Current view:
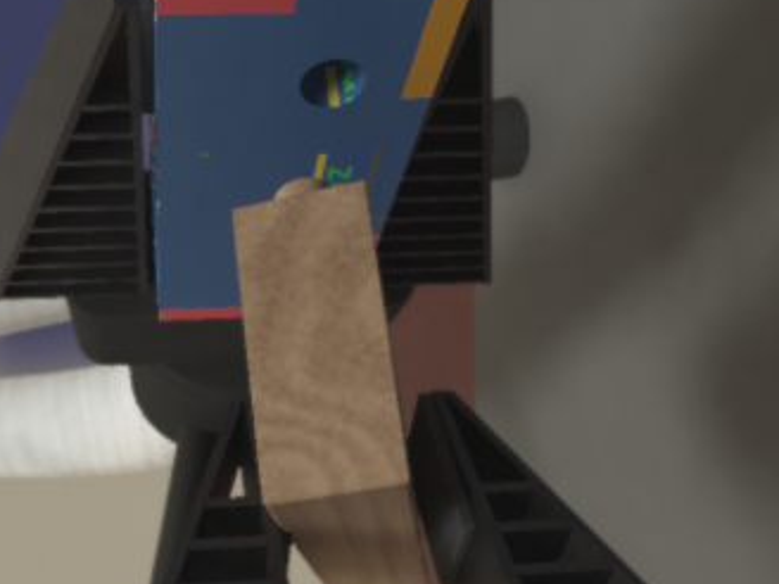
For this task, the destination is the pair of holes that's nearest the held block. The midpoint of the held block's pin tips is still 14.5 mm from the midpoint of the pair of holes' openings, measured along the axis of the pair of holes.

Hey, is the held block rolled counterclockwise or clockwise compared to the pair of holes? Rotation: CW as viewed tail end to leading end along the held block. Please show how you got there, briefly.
Across its leading end, its midline runs from (299, 274) to (350, 263)
Matched to the pair of holes, that would run from (299, 270) to (349, 267)
So it's rolled about 17° counterclockwise
Answer: counterclockwise
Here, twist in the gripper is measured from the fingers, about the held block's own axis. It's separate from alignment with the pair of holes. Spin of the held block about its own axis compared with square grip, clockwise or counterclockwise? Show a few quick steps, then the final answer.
Across its leading end, its midline runs from (299, 274) to (350, 263)
Square in the fingers, that would run from (299, 270) to (349, 267)
So it's rolled about 17° counterclockwise
Answer: counterclockwise
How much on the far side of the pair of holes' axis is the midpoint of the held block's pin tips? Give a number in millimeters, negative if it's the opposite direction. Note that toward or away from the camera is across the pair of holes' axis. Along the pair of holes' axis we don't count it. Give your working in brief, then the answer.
Leading end at (324, 268), pair of holes at (310, 177)
Gap along the axis ≈ 14.5 mm
Pushed straight in, it lands at (315, 190)
Its miss has a component of 13.7 px away from the camera
Scale that way ≈ 3.76 px/mm
Offset = 13.7 / 3.76 = 3.6 mm
Answer: 3.6
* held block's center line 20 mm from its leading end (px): (339, 383)
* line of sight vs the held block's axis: 59°
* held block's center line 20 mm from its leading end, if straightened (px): (338, 383)
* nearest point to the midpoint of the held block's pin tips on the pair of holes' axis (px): (320, 257)
